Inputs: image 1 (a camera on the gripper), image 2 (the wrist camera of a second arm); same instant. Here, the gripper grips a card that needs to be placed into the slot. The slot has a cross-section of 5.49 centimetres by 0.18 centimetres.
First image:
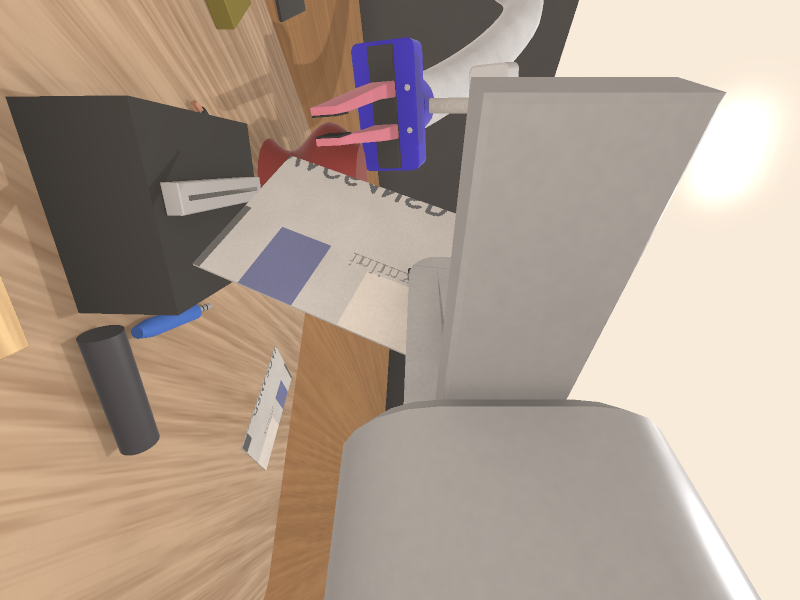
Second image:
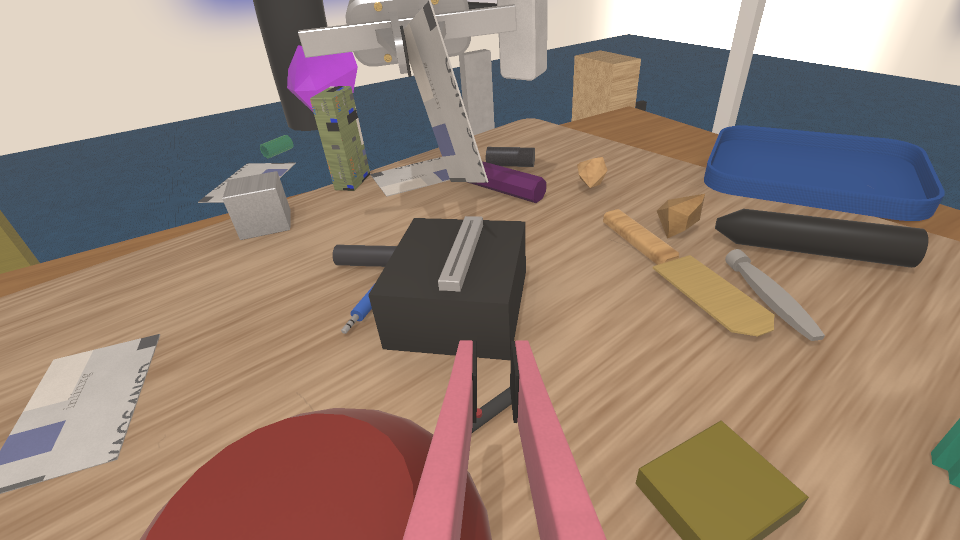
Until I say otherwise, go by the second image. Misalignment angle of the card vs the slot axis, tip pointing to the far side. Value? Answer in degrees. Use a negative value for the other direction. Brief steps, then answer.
If it were straight, the card would be seen about 65° from end-on
It's seen about 82° from end-on
Its tail end leans 82 - 65 = 17° to the far side, so its tip points to the near side
=> -17
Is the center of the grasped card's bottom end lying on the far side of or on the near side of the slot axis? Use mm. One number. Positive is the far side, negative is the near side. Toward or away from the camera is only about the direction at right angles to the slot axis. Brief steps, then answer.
The second image: tip at [467, 182], slot at [462, 245]
The first image: tip at [246, 204], slot at [228, 192]
Let g be the gap along the axis, d the offset away from the second image's camera, and s the offset to the right in the second image
s ≈ 6.4 mm
In the second image it looks 34.9 mm out along the axis: 0.85 g + 0.53 d - 0.01 s = 34.9
In the first image it looks 5.0 mm out along the axis: 0.88 g - 0.44 d - 0.15 s = 5.0
Solving: g = 22.1 mm, d = 30.6 mm
=> 30.6
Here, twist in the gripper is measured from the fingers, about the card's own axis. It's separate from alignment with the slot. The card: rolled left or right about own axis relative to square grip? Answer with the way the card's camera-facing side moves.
right
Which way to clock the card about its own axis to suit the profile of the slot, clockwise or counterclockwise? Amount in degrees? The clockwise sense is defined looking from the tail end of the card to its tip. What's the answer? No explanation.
clockwise, 38°
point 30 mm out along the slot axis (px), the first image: [299, 192]
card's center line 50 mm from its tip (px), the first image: [383, 256]
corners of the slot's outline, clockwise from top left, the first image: [189, 195], [256, 186], [257, 190], [190, 200]
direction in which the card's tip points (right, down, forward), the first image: [-0.92, -0.37, 0.15]
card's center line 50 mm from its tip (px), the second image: [437, 91]
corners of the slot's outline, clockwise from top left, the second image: [470, 220], [473, 220], [452, 275], [449, 275]
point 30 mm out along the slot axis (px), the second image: [456, 194]
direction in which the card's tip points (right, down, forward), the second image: [0.31, 0.90, 0.31]
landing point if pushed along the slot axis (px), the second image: [471, 216]
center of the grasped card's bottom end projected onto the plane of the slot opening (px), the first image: [182, 204]
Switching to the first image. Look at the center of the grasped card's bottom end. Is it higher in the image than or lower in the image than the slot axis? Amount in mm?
lower, 4.2 mm
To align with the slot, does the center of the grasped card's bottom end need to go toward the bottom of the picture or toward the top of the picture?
up
